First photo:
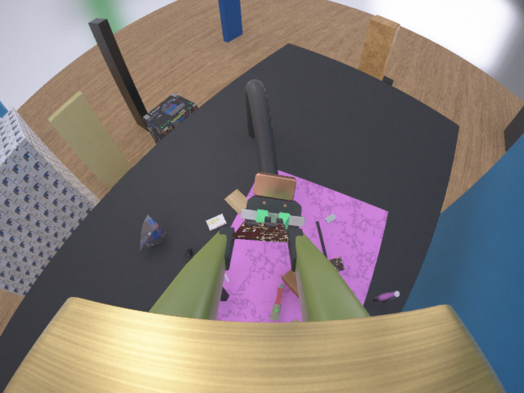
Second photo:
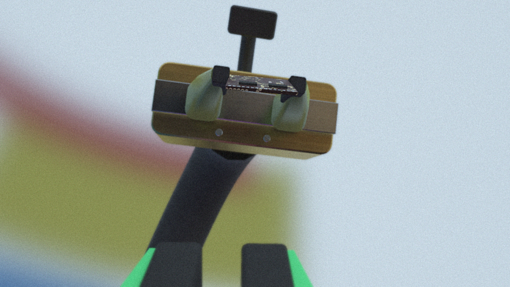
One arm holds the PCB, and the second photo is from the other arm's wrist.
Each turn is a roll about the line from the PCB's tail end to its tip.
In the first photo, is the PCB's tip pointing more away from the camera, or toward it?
Away
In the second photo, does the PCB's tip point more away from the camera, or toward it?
Toward
